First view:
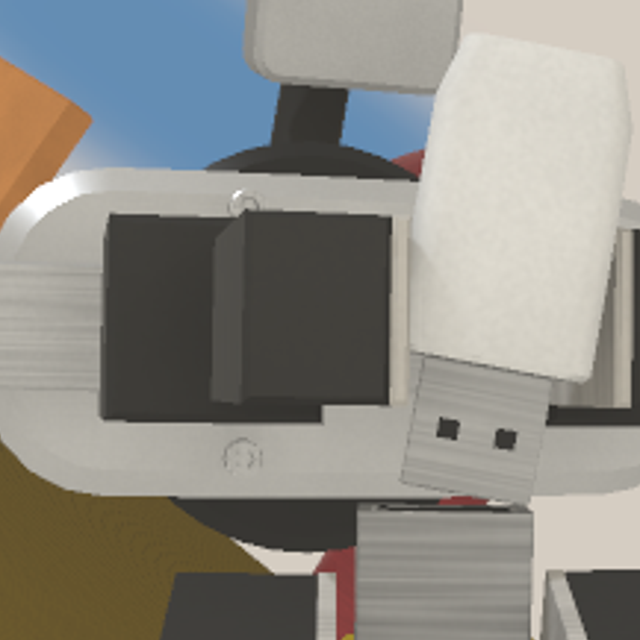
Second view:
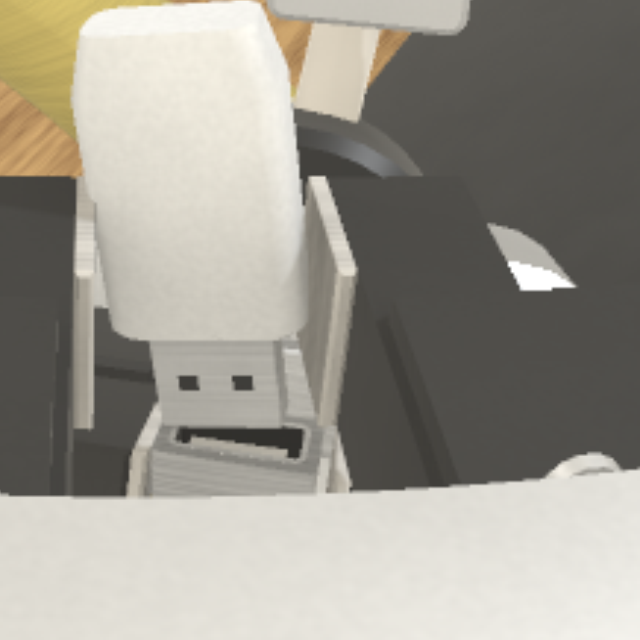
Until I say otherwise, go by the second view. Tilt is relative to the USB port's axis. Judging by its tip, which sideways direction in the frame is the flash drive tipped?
Right
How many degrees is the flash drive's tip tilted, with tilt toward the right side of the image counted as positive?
9.8°
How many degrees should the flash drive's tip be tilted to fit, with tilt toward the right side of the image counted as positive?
-9.8°
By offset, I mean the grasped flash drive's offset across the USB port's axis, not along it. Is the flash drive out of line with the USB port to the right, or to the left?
left
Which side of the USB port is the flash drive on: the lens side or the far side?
the far side
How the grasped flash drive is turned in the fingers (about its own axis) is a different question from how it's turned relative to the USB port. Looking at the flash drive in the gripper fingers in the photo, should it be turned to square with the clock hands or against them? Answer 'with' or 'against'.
against
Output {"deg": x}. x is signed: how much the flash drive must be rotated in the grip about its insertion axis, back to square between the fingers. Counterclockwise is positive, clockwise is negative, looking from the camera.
{"deg": 15.2}
